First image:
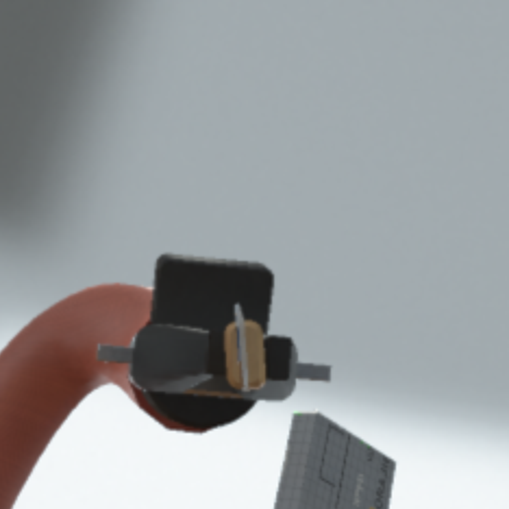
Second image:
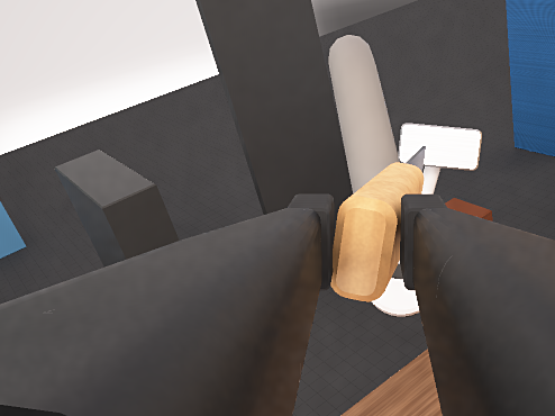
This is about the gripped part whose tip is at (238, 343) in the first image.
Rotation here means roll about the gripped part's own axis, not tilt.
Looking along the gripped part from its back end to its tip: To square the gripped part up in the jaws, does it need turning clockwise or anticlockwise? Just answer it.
anticlockwise
